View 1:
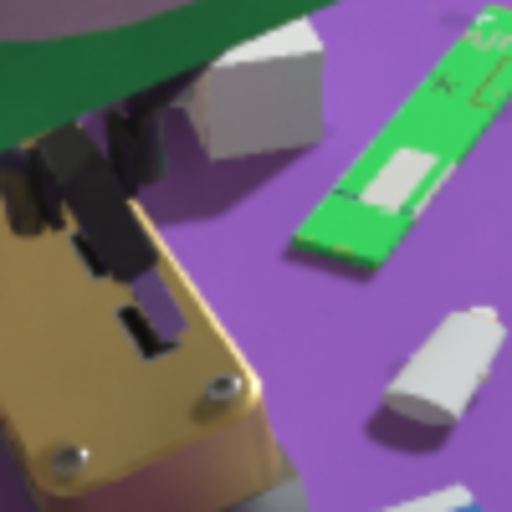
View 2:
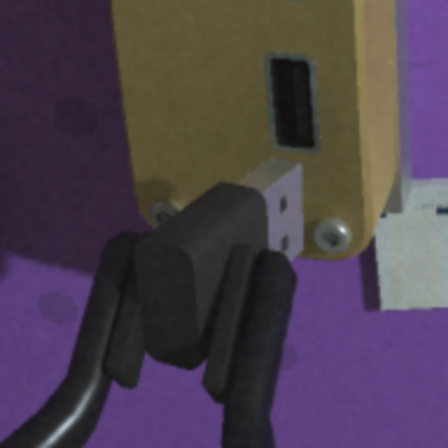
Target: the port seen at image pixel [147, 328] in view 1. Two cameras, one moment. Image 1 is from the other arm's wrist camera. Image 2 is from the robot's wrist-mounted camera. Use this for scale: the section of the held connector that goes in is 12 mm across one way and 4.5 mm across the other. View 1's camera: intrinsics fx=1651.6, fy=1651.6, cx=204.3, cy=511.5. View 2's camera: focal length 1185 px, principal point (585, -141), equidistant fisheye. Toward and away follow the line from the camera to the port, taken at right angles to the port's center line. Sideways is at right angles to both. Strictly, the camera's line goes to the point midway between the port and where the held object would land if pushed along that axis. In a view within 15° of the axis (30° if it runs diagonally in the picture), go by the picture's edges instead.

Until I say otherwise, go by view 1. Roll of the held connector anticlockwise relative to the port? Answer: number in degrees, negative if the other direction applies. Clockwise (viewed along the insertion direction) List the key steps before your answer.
Across its tip, its midline runs from (149, 324) to (176, 307)
Matched to the port, that would run from (149, 324) to (176, 307)
So it's rolled about 0°
=> 0

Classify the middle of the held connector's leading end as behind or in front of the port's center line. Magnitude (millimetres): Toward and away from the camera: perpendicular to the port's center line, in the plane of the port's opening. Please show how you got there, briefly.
View 1: tip at (163, 316), port at (147, 328)
View 2: tip at (287, 203), port at (292, 104)
Let g be the gap along the axis, d the offset away from view 1's camera, and s the offset to the right in view 1
s ≈ 2.7 mm
In view 1 it looks 0.9 mm out along the axis: 0.75 g + 0.66 d = 0.9
In view 2 it looks 11.1 mm out along the axis: 0.53 g - 0.79 d - 0.31 s = 11.1
Solving: g = 9.1 mm, d = -9.0 mm
=> 9.0 mm in front

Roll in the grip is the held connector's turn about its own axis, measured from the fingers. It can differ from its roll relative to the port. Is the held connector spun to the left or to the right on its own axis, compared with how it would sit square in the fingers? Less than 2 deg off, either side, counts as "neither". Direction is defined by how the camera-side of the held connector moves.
neither

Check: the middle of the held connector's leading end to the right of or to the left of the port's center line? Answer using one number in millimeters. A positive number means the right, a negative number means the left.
2.7

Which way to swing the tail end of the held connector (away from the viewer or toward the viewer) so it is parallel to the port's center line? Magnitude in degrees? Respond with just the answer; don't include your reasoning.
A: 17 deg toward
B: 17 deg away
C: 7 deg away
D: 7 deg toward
D

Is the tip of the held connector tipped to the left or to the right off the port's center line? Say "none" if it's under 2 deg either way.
right

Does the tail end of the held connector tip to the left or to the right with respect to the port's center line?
left
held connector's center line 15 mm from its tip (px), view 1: (116, 236)
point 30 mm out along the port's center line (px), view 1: (93, 169)
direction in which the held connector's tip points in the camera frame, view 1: [0.41, 0.65, 0.64]
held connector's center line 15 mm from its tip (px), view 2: (231, 251)
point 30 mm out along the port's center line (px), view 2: (216, 230)
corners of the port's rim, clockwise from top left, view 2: (269, 57), (309, 60), (315, 149), (276, 145)
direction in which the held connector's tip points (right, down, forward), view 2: [0.20, -0.11, 0.97]
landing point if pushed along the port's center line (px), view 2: (305, 167)
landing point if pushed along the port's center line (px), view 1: (177, 361)
